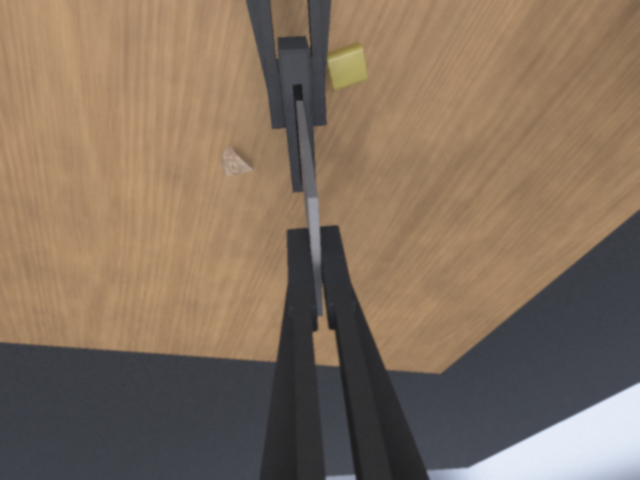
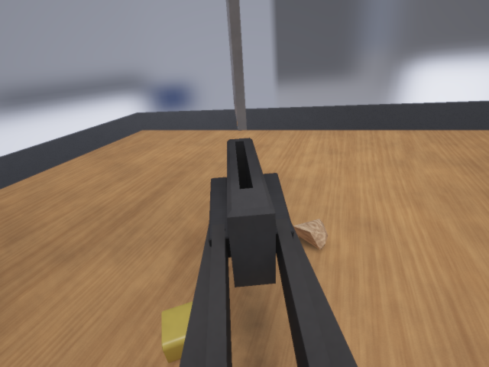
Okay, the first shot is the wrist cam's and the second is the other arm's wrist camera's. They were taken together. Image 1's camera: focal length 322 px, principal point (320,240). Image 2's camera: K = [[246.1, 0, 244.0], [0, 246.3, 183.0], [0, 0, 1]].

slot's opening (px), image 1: (301,139)
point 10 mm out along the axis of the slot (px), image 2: (240,141)

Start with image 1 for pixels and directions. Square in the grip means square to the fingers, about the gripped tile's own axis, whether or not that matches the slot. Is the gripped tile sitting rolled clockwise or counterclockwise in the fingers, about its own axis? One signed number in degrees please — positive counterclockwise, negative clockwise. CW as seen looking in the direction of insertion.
0.0
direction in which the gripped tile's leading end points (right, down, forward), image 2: [0.06, 0.89, 0.45]
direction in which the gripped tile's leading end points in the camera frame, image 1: [-0.10, -0.66, 0.74]
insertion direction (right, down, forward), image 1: [-0.10, -0.66, 0.74]
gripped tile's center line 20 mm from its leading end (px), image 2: (235,68)

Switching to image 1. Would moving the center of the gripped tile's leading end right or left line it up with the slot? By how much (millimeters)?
0 mm
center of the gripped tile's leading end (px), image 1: (303,157)
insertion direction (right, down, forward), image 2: [0.06, 0.89, 0.45]
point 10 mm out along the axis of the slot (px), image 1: (302,146)

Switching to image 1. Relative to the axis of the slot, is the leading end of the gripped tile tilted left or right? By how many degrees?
0.0°
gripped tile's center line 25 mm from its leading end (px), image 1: (306,180)
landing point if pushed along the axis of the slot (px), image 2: (242,159)
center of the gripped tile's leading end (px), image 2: (238,113)
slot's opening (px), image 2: (242,159)
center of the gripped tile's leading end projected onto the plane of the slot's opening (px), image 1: (301,139)
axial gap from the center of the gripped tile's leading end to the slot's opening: 24 mm
